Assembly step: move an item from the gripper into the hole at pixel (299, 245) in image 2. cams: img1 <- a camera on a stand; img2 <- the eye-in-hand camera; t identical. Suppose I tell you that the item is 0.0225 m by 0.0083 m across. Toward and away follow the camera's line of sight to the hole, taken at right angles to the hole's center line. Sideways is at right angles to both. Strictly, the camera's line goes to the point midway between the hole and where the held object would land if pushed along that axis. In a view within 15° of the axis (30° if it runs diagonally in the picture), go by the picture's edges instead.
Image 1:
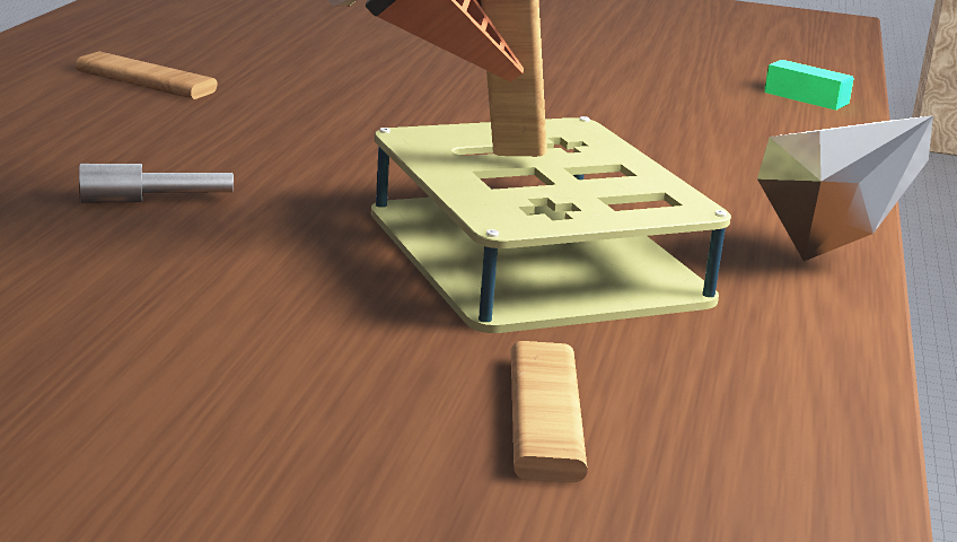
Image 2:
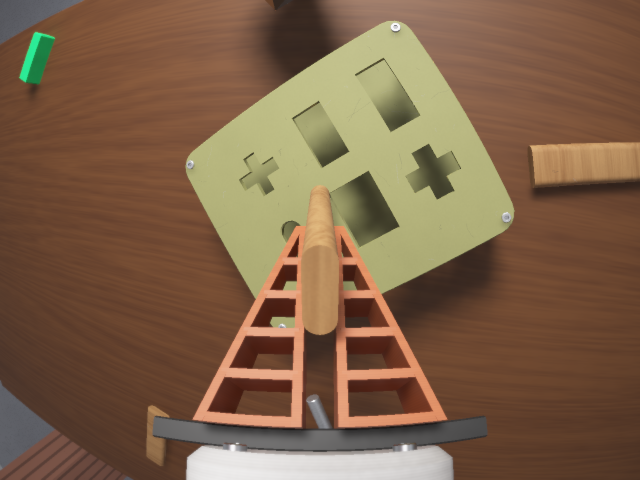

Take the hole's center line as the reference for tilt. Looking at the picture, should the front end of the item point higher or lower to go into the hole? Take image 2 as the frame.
lower
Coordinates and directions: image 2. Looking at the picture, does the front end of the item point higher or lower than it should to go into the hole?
higher
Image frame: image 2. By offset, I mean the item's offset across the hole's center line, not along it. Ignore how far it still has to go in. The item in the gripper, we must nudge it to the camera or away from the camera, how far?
Away from the camera, 19.0 mm.
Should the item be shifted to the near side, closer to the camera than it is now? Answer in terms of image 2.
No
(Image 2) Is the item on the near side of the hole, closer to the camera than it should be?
Yes
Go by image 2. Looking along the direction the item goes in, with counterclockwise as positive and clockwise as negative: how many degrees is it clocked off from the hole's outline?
-31°
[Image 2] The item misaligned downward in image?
No
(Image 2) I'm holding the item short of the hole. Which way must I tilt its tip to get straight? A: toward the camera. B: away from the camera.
A
